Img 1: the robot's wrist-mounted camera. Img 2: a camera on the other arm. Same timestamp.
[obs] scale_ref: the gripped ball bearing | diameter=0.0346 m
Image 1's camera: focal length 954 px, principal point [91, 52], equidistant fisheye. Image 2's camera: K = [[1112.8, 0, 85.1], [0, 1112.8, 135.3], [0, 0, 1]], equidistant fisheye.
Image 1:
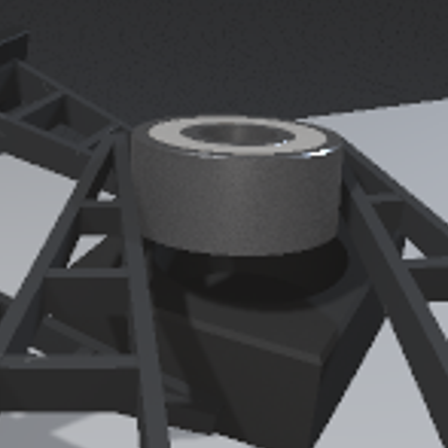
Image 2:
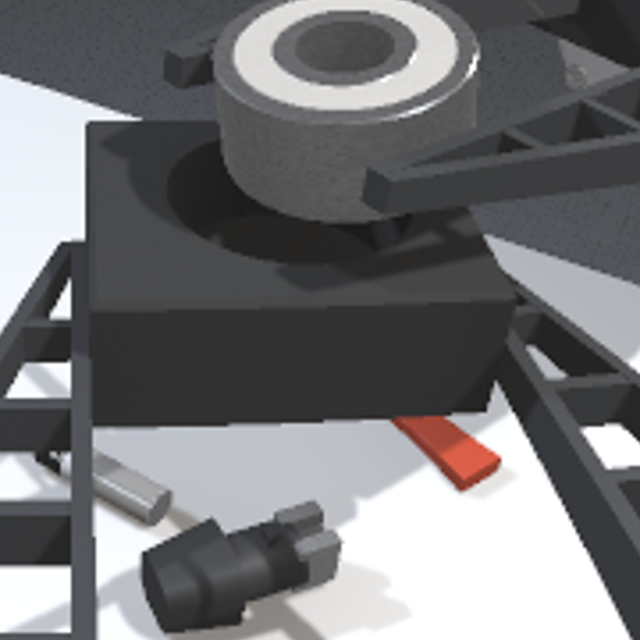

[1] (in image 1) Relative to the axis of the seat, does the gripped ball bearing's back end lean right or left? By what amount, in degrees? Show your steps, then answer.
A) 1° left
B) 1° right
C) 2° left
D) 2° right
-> Leading end at [233, 222]
10 mm back along its center line: [236, 163]
If it were straight, that would be at [238, 167]
The difference has a component of 2.0 px left
At about 6.12 px/mm, that's 2.0 / 6.12 = 0.3 mm
Its back end leans asin(0.3 / 10) = 2° that way, so its leading end points right
Answer: C

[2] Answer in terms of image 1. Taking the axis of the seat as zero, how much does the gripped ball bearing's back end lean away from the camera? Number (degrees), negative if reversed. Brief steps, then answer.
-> If it were straight, the gripped ball bearing would be seen about 62° from end-on
It's seen about 73° from end-on
Its back end leans 73 - 62 = 11° away from the camera, so its leading end points towards the camera
Answer: 11

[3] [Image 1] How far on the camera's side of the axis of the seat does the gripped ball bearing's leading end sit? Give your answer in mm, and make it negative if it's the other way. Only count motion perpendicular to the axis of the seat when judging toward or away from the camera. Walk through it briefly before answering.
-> Image 1: leading end at [233, 222], seat at [250, 250]
Image 2: leading end at [348, 140], seat at [290, 192]
Let g be the gap along the axis, d the offset away from image 1's camera, and s the offset to the right in image 1
s ≈ -3.3 mm
In image 1 it looks 4.4 mm out along the axis: 0.87 g + 0.49 d + 0.01 s = 4.4
In image 2 it looks 7.2 mm across the axis (right is positive): -0.83 d - 0.55 s = 7.2
Solving: g = 8.7 mm, d = -6.5 mm
Answer: 6.5
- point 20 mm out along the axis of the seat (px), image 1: [260, 146]
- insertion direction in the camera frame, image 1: [-0.01, 0.95, 0.31]
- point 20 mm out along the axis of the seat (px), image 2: [303, 62]
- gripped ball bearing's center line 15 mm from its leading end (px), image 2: [344, 46]
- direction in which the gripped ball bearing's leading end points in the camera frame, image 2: [0.16, 0.81, 0.56]
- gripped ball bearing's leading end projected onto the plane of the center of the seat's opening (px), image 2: [341, 195]
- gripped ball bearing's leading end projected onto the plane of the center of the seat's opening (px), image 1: [229, 266]

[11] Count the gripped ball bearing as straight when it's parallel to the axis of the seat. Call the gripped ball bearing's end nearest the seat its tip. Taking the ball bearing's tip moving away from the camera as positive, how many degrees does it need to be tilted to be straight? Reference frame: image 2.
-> -8°

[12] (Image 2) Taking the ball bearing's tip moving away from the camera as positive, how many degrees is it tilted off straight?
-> 8°
